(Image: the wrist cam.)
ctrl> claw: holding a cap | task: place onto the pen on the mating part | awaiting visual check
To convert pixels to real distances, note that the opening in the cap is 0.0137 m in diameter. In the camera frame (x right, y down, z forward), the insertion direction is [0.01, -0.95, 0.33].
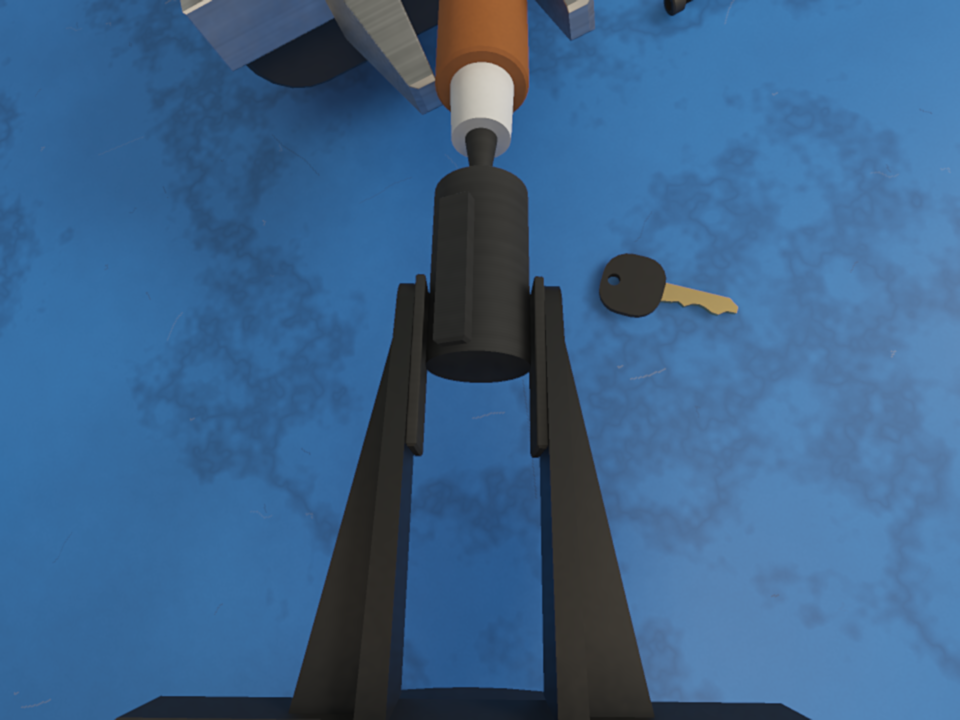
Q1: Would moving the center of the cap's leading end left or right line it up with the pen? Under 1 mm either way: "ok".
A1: ok
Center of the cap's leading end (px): (481, 195)
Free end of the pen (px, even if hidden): (480, 175)
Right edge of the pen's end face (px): (490, 175)
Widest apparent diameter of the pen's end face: 20 px
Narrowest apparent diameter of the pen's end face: 13 px
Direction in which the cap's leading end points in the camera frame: [0.01, -0.95, 0.33]
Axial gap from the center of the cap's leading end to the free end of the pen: 4 mm
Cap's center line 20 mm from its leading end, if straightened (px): (479, 293)
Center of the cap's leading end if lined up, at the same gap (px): (480, 194)
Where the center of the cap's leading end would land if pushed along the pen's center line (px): (481, 176)
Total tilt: 0°
